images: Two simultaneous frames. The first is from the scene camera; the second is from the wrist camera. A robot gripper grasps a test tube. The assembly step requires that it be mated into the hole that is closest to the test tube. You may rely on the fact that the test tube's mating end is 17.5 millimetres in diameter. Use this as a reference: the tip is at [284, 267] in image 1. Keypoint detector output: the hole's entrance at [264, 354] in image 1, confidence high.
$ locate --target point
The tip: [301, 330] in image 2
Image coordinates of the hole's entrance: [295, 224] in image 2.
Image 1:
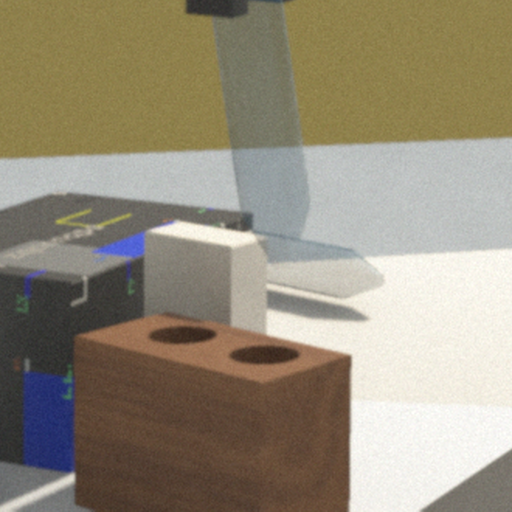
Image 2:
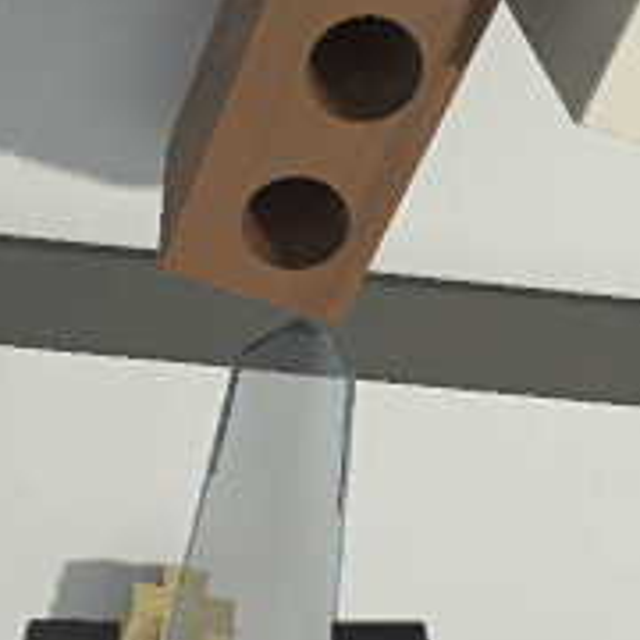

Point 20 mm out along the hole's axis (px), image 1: [265, 277]
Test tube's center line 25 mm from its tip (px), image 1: [270, 172]
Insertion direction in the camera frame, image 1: [-0.02, 1.00, 0.09]
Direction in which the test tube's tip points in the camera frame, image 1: [0.11, 0.97, 0.19]
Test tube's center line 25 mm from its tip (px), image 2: [286, 424]
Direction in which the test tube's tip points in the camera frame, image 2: [0.15, -0.41, 0.90]
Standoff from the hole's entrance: 23 mm
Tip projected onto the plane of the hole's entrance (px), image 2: [293, 251]
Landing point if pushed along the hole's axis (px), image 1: [283, 357]

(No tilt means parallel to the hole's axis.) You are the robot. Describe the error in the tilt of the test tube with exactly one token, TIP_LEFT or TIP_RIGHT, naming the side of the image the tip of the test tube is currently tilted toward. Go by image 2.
TIP_RIGHT

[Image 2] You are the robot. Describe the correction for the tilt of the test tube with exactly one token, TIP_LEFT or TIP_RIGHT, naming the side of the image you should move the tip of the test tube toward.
TIP_LEFT

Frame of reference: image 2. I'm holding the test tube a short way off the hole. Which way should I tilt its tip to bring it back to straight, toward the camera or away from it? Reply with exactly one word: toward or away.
toward

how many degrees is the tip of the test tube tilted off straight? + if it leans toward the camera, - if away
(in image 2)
-6°

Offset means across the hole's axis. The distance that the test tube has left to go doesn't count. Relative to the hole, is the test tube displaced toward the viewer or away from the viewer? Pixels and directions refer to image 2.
Away from the viewer

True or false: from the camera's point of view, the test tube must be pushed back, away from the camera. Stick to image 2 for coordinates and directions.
False

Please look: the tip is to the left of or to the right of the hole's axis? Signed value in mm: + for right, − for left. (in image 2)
-1
